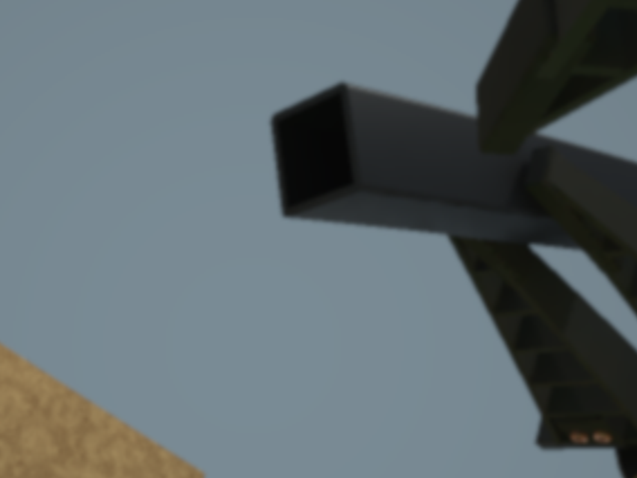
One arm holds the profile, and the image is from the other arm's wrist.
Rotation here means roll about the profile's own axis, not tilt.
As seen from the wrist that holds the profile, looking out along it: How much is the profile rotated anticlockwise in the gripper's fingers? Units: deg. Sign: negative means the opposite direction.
-4.6
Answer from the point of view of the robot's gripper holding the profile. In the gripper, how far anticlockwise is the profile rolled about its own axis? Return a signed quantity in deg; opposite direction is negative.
-4.6
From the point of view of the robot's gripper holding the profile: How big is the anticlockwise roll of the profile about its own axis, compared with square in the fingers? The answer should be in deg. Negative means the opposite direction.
-4.6
